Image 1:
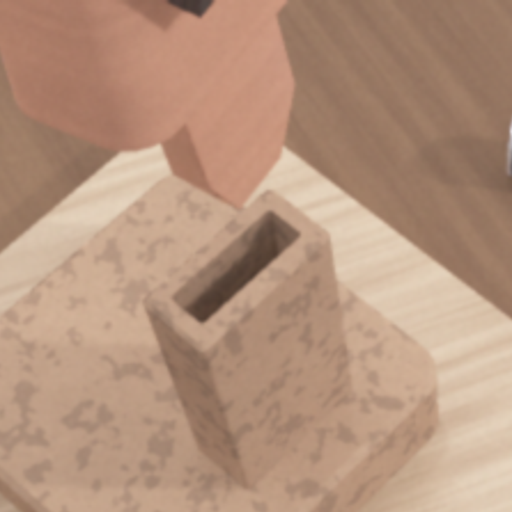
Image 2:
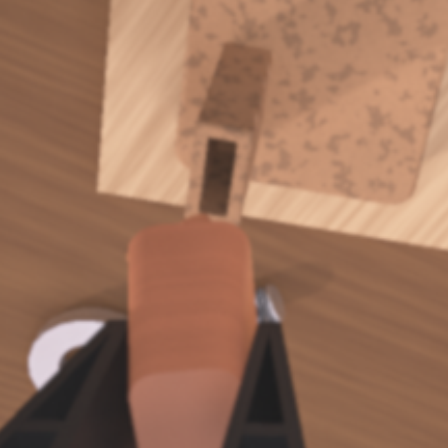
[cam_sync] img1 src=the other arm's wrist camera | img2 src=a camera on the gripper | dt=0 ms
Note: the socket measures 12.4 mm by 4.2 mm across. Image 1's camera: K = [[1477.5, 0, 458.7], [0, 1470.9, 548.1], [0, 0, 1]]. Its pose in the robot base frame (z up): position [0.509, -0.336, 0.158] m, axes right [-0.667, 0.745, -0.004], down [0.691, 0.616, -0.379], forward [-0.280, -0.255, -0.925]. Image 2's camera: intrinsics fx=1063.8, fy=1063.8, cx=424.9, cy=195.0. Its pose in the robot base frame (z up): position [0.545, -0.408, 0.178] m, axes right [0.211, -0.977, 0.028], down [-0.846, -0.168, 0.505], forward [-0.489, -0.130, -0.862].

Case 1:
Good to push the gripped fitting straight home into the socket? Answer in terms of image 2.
No. Tilt the gripped fitting's tail end 7.8 degrees left, pivoting on its tip. Twist it 11.7 degrees clockwise, as seen from its tail end. Move the gripped fitting 3.2 mm towards the camera. Then guide it straight in.

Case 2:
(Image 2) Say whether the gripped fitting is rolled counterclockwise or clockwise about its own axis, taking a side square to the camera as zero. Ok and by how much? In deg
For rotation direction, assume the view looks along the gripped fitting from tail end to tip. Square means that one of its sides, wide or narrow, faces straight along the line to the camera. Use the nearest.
6.9 degrees counterclockwise
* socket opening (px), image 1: (236, 265)
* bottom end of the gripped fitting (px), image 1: (251, 179)
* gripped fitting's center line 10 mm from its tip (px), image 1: (221, 90)
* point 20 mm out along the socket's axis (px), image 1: (198, 118)
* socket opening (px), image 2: (217, 178)
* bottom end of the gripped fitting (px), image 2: (201, 233)
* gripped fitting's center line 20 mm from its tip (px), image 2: (198, 327)
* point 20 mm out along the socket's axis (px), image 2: (194, 257)
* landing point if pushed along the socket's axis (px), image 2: (211, 196)
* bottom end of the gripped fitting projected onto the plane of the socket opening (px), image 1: (265, 245)

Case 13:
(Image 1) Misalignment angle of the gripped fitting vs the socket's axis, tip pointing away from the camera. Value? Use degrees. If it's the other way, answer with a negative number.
-6.6
